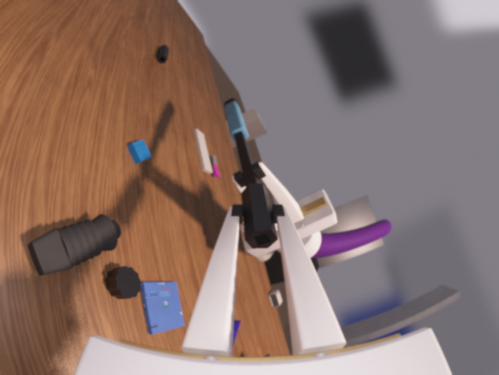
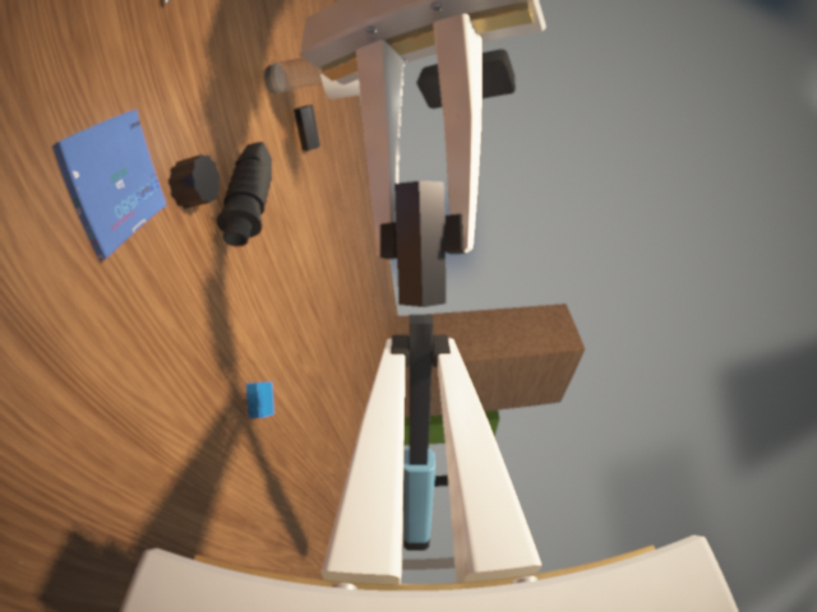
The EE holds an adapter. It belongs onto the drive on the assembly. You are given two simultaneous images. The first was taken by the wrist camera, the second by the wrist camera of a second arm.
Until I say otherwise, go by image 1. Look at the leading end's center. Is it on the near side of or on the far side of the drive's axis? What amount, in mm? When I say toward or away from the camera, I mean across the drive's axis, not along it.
1.4 mm to the near side
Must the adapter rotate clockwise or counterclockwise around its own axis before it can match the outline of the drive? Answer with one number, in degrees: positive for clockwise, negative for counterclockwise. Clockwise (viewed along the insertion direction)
-1
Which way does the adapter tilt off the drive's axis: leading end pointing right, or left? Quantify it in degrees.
4 deg right
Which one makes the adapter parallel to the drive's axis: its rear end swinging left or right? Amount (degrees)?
4 deg right
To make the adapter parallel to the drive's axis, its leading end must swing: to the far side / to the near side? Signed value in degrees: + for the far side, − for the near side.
-8
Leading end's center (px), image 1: [254, 192]
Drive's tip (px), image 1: [253, 187]
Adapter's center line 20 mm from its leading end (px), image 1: [257, 210]
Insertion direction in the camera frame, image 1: [-0.17, -0.71, 0.68]
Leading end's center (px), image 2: [422, 301]
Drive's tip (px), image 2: [421, 318]
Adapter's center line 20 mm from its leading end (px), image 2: [420, 251]
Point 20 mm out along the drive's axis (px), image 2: [421, 271]
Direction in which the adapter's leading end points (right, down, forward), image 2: [0.03, 0.98, 0.21]
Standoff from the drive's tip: 6.8 mm
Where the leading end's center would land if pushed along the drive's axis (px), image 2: [421, 317]
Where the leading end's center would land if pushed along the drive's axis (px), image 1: [253, 186]
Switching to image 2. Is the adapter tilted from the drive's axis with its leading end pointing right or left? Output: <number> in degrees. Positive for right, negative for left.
2
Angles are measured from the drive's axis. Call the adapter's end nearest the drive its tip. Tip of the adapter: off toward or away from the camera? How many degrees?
Toward, 9°
